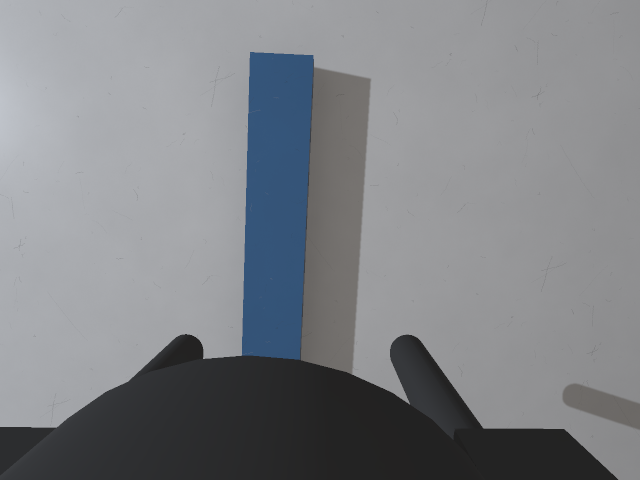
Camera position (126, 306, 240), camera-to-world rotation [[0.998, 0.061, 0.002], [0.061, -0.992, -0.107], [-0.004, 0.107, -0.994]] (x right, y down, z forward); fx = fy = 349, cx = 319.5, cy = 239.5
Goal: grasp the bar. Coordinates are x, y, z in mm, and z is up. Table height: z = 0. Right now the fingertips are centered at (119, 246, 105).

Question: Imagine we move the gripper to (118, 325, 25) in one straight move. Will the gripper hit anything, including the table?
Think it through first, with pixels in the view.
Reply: Path of the gripper's tip: (296, 352) to (310, 170)
Height above the table: 105 mm to 25 mm
Nothing is in the way.
Answer: No.

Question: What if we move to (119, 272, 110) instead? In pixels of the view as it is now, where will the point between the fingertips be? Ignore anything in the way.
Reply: (299, 292)

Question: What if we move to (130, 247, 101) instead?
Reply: (324, 347)

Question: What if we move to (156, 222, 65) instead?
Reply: (369, 366)
